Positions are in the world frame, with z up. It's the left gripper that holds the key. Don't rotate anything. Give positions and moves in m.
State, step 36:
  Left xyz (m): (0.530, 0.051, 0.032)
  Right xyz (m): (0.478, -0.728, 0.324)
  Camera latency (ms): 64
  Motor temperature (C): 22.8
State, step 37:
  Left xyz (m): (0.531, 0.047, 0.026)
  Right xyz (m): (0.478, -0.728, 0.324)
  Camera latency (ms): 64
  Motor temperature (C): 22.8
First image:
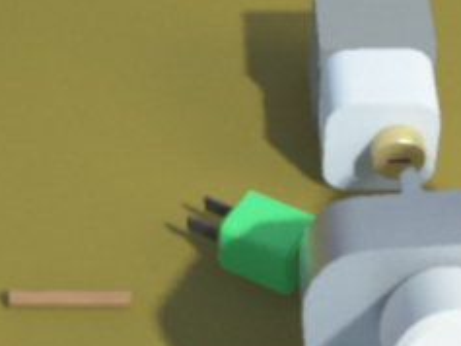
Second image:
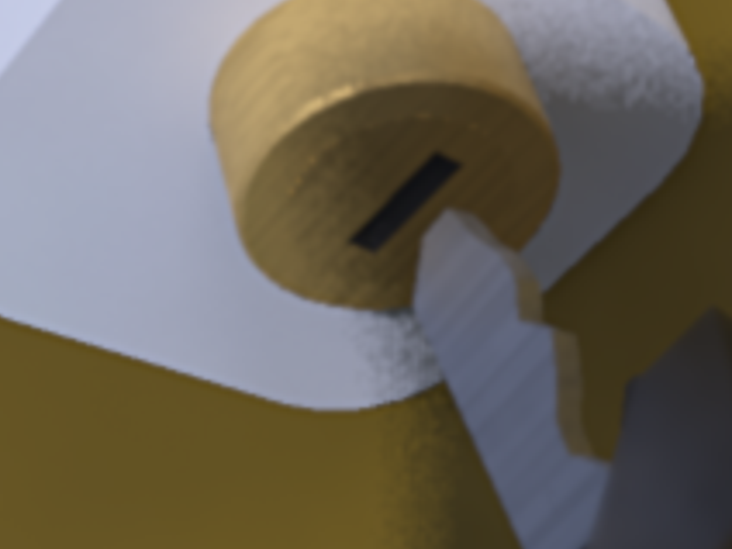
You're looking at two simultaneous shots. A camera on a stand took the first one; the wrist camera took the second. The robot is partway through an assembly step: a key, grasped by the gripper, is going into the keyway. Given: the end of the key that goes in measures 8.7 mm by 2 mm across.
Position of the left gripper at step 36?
(0.530, 0.051, 0.032)
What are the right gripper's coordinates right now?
(0.478, -0.728, 0.324)
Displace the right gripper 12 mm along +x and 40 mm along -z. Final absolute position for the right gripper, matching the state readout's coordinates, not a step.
(0.490, -0.728, 0.284)
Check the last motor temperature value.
22.8 C
